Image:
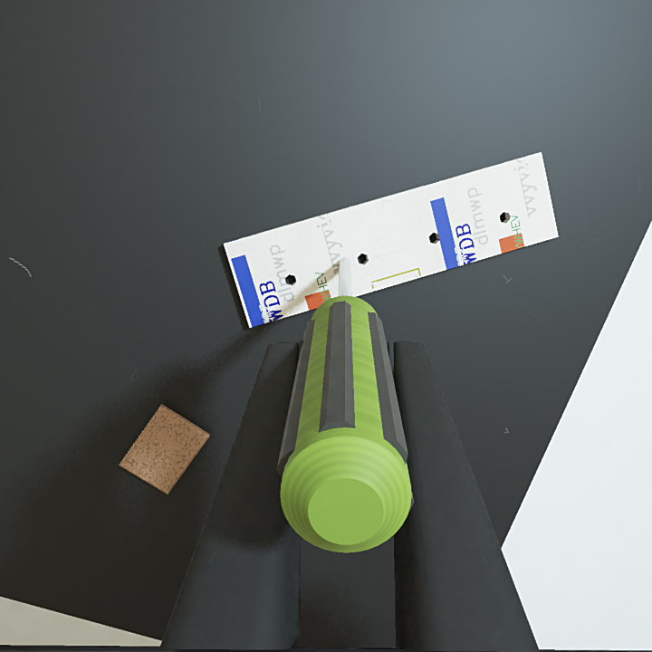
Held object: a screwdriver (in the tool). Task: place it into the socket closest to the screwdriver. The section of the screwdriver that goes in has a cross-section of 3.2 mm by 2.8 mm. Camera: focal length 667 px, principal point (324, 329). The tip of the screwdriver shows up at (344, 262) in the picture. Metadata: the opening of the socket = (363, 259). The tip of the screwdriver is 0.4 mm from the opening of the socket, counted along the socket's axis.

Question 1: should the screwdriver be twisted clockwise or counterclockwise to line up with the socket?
counterclockwise

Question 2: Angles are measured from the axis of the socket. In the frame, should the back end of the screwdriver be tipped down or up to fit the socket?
up

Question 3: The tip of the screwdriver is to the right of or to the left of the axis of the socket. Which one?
Left

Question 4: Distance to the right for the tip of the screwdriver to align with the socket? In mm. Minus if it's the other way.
5.3

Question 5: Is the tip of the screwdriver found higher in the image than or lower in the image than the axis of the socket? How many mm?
Lower, 0.7 mm

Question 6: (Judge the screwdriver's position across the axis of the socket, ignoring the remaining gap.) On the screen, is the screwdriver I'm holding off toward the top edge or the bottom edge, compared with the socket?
bottom

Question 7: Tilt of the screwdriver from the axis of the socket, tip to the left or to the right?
Right

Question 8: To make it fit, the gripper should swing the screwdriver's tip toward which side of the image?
Left

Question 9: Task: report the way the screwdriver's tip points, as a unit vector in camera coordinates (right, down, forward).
[0.03, -0.28, 0.96]

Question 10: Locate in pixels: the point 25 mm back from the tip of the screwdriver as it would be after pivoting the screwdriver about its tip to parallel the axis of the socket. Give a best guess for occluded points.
(358, 270)

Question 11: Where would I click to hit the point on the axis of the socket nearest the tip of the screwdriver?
(363, 259)

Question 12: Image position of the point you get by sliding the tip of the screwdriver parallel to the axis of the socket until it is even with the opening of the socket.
(344, 261)

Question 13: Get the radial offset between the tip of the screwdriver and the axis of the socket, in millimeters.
5.3 mm
